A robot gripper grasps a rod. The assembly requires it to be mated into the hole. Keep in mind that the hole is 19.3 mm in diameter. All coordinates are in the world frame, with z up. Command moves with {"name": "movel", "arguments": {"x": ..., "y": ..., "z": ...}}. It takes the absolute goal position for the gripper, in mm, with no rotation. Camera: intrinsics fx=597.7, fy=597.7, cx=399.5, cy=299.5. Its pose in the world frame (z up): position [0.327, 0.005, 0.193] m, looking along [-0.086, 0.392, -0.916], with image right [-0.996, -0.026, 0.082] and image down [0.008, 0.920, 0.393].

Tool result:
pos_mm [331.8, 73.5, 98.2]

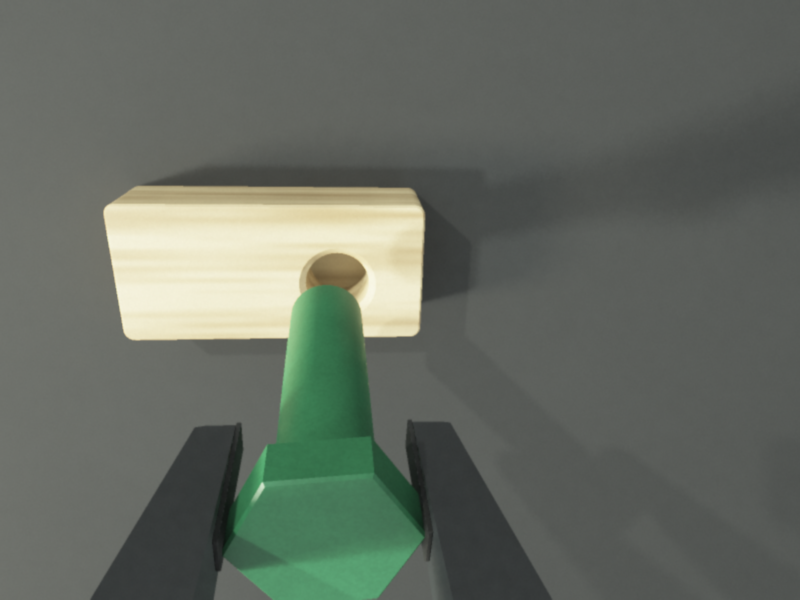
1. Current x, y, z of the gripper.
[331.8, 73.5, 98.2]
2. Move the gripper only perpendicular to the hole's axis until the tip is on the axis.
{"name": "movel", "arguments": {"x": 329.4, "y": 76.0, "z": 98.2}}
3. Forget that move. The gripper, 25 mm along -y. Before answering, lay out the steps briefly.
Now at [331.8, 73.5, 98.2]
Move by [0.0, -25.0, 0.0]
x: 331.8 + 0.0 = 331.8
y: 73.5 - 25.0 = 48.5
z: 98.2 + 0.0 = 98.2
=> {"name": "movel", "arguments": {"x": 331.8, "y": 48.5, "z": 98.2}}
